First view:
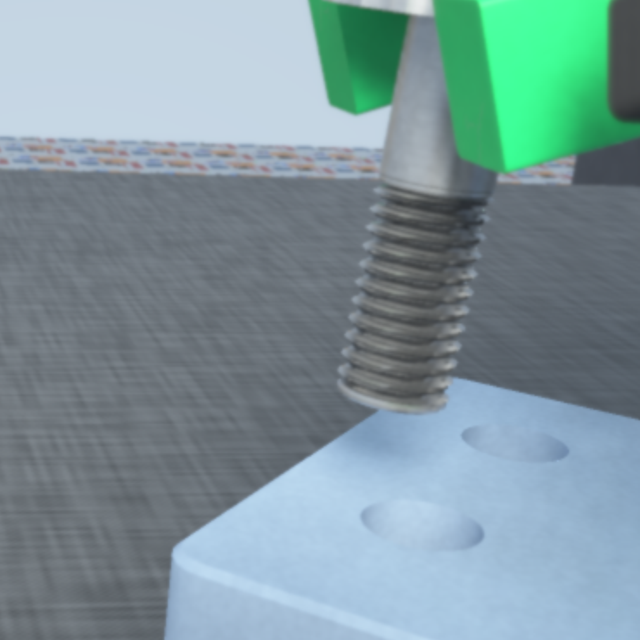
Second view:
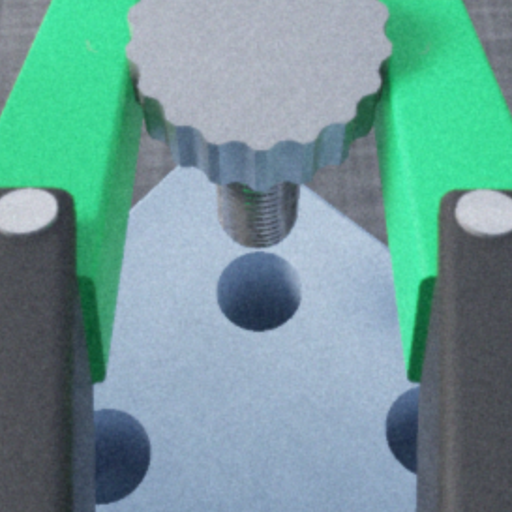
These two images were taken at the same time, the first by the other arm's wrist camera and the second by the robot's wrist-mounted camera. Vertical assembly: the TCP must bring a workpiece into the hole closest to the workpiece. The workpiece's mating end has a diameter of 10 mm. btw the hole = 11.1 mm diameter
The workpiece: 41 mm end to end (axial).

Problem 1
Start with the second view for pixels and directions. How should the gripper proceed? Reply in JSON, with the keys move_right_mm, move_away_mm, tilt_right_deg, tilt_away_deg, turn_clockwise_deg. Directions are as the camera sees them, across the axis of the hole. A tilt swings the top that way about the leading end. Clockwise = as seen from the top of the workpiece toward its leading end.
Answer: {"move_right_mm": -0.4, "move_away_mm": -4.7, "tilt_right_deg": -1, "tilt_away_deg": 5, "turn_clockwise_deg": 0}
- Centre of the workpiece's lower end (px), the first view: [390, 397]
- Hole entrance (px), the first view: [421, 524]
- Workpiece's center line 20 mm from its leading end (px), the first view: [438, 171]
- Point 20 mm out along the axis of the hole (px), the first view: [455, 314]
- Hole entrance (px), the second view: [259, 290]
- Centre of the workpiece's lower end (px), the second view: [257, 213]
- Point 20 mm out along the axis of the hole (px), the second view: [255, 217]
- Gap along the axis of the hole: 12.3 mm
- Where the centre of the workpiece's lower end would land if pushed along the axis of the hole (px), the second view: [260, 257]
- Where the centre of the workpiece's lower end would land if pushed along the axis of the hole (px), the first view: [372, 524]

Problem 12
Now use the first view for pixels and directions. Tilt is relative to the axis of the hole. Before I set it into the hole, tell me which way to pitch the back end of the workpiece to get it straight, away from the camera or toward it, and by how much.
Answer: Toward the camera by 3°

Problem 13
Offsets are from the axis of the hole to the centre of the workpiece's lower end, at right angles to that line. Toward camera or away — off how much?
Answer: 1.8 mm toward the camera.

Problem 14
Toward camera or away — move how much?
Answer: 1.8 mm away from the camera.
